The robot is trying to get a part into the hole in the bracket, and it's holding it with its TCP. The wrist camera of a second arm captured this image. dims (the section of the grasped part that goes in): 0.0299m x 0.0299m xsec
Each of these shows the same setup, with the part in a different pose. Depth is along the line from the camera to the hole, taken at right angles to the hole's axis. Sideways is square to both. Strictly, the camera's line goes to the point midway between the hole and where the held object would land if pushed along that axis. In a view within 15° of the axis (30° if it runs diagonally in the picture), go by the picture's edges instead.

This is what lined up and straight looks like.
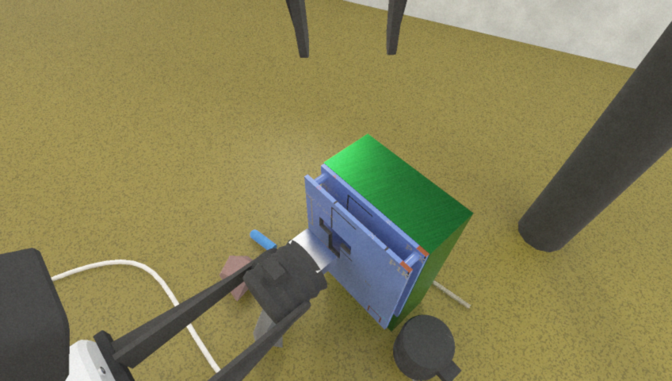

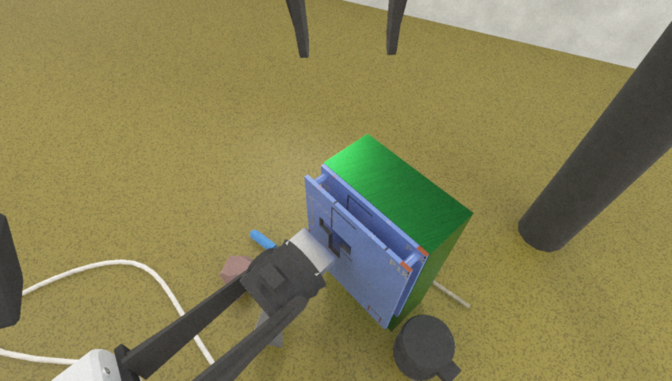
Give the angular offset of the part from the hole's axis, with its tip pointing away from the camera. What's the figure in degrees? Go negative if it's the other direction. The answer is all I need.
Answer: -4
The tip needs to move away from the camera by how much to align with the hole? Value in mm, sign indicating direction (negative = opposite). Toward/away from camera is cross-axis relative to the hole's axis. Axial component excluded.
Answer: 5.5
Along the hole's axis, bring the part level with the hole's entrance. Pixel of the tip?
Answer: x=334, y=238

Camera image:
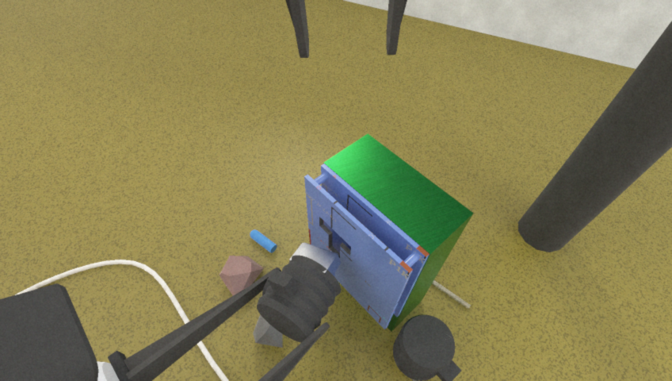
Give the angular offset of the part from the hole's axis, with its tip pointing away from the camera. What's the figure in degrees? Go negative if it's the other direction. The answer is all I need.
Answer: 10
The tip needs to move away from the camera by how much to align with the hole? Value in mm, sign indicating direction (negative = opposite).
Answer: -4.6
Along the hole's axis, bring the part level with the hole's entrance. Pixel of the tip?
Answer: x=337, y=250

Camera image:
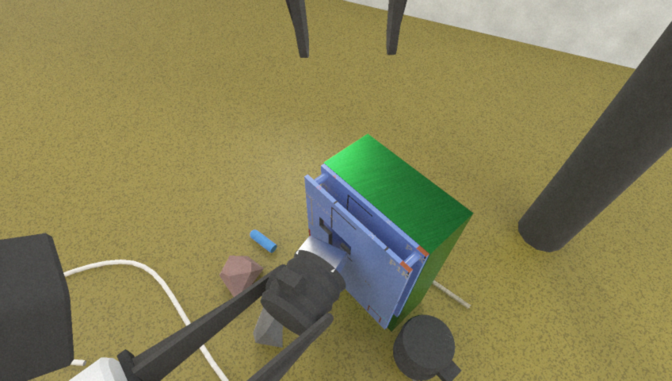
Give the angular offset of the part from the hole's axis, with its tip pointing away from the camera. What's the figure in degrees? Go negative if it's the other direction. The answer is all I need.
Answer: 7
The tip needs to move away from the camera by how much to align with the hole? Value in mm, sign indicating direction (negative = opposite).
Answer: 2.1
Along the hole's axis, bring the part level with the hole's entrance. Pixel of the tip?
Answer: x=339, y=248

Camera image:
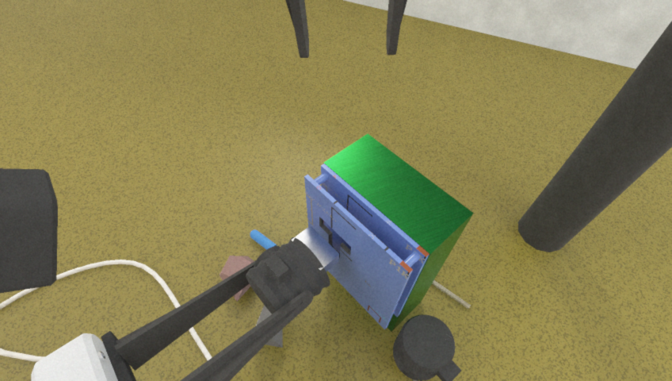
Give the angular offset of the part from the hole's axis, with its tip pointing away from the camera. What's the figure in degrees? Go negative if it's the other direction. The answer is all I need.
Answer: 0
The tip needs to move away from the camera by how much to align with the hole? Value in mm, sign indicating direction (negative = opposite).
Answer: 0.2
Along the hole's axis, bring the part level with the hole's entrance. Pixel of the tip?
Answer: x=334, y=242

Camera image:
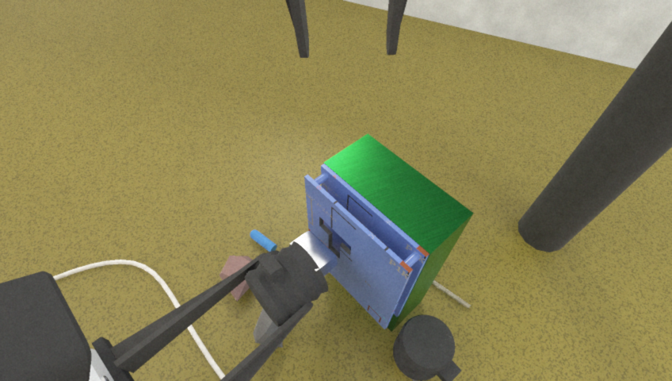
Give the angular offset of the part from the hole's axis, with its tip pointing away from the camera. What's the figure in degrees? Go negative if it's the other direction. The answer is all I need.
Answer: -1
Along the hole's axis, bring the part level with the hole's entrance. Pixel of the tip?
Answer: x=336, y=245
